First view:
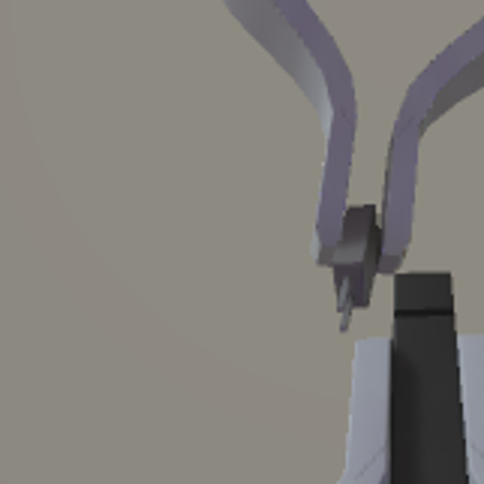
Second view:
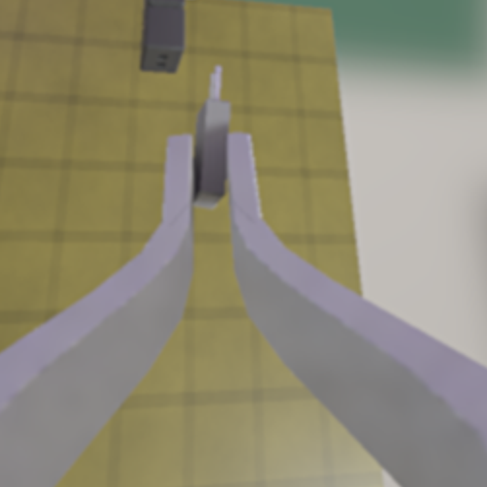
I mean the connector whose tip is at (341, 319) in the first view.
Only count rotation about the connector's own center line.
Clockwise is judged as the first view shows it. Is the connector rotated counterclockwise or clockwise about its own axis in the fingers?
counterclockwise
